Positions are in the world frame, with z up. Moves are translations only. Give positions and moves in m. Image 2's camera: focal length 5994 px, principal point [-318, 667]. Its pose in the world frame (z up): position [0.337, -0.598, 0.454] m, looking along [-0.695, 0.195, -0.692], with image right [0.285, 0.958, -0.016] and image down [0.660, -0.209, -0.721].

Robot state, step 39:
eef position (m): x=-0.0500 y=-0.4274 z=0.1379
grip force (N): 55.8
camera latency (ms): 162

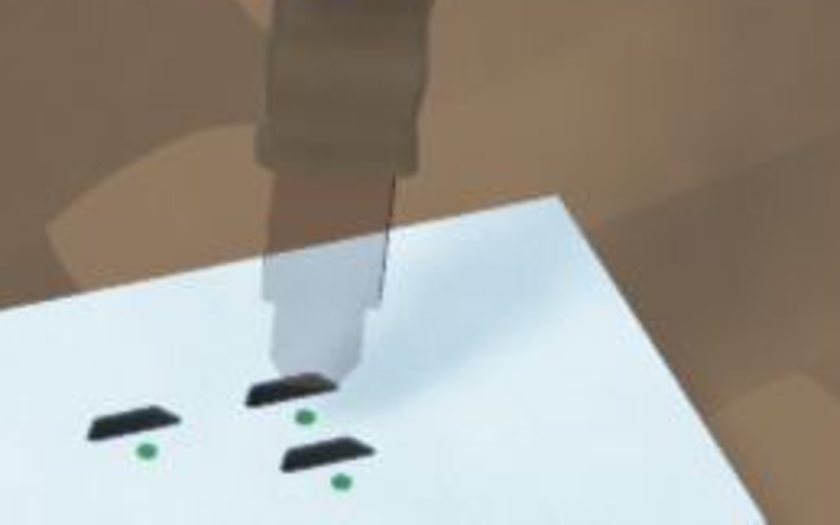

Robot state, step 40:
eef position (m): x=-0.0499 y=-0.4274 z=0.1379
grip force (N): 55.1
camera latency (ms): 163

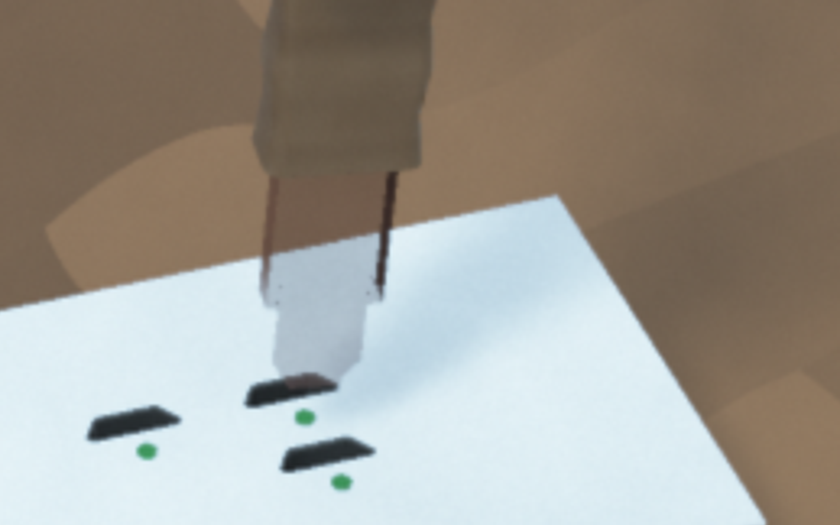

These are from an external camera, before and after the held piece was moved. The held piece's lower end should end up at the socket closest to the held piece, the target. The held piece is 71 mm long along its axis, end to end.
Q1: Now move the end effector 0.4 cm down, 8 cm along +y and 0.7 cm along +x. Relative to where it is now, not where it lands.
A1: x=0.0070 y=0.0800 z=-0.0040

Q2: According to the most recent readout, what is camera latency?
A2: 163 ms
